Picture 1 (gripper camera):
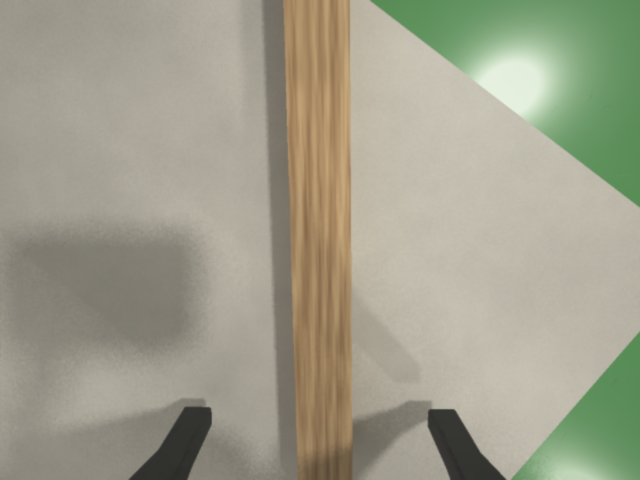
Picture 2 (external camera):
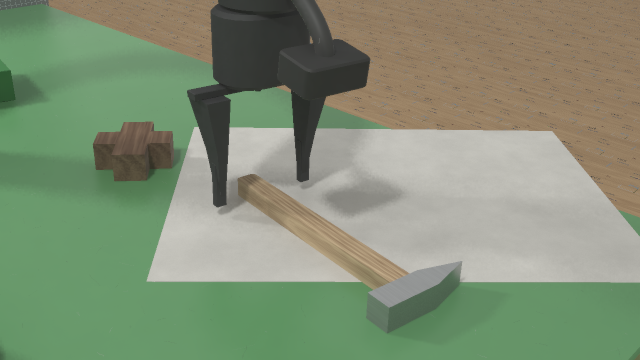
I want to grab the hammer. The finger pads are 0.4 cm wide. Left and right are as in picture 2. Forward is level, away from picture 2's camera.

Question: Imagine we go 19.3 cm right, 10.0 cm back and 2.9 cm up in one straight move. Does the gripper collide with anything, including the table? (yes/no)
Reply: no
